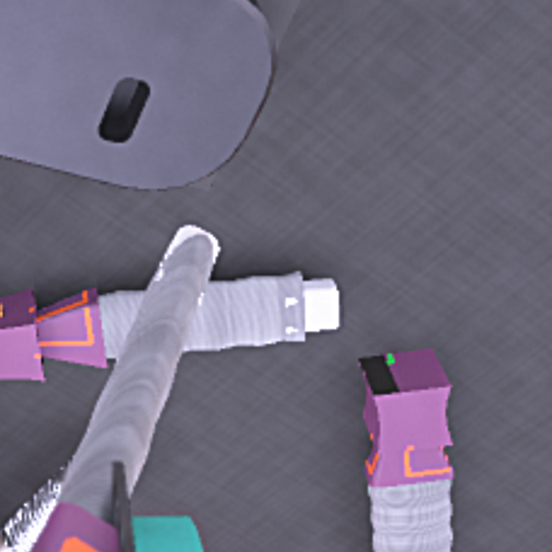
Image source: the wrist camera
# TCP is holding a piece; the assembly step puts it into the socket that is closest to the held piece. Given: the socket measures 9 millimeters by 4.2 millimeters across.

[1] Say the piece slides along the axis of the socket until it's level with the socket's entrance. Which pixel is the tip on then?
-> (143, 92)
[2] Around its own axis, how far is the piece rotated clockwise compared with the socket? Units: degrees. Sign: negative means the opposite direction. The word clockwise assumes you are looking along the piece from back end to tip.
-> 1.7
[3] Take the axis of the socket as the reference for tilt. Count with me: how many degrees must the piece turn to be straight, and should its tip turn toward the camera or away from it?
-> 11.7 degrees, toward the camera.
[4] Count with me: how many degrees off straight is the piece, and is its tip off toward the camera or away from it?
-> 11.7 degrees, away from the camera.
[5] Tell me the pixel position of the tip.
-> (185, 264)
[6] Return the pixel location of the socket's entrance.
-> (123, 110)
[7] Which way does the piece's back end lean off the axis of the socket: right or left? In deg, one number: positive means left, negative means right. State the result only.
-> 19.4
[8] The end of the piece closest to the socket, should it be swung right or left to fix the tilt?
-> It should be swung left.
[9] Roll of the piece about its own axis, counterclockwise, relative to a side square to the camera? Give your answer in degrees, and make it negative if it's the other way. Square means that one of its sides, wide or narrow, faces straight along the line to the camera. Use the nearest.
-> -5.5
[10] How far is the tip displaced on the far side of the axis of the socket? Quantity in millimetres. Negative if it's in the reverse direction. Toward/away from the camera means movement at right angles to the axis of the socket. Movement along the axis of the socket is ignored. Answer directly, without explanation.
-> -2
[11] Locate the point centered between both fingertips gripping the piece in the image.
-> (8, 551)
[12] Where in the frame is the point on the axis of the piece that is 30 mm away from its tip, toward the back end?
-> (92, 499)
